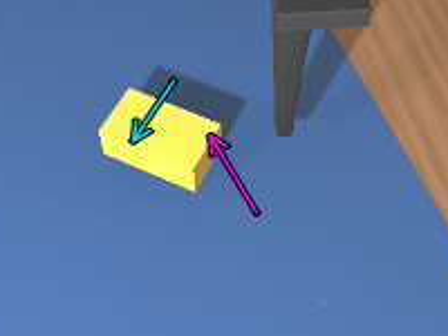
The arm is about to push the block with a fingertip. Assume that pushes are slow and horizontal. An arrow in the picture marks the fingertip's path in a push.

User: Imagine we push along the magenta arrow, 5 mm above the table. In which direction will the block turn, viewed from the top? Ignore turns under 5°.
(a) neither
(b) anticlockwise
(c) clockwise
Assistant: b
